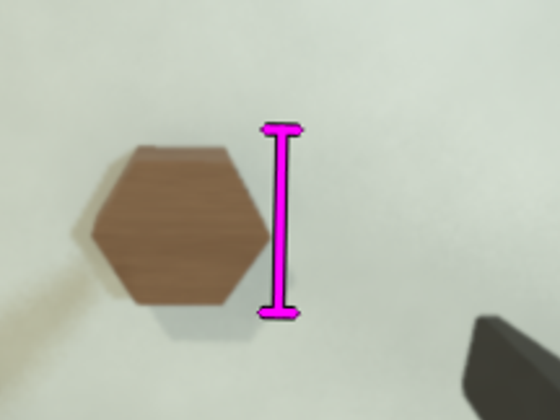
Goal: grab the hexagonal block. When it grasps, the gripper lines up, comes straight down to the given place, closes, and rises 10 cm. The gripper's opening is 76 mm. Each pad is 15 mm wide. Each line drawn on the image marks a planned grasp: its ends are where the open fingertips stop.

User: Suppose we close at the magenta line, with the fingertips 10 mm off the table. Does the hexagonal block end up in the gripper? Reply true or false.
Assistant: false
